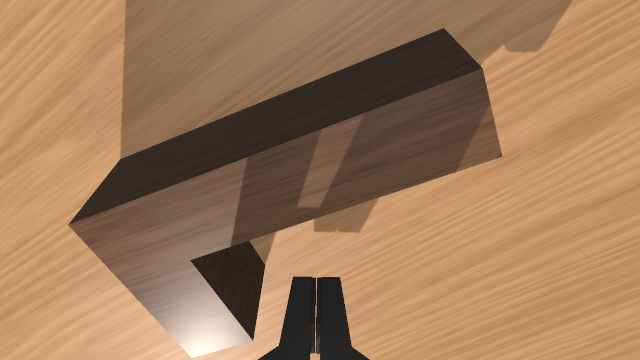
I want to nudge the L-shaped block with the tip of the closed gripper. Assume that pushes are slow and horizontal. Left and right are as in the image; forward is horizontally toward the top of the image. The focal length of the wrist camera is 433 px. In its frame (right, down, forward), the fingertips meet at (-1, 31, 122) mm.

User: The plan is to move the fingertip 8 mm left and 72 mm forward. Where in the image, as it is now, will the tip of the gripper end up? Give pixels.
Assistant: (272, 27)

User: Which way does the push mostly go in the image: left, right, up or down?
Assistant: up

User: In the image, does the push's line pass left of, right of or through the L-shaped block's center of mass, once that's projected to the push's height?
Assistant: Right of it

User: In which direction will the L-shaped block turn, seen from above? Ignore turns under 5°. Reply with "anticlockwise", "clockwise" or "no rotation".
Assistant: anticlockwise

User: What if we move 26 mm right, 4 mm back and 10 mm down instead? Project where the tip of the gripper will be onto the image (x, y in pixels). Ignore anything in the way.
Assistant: (401, 277)
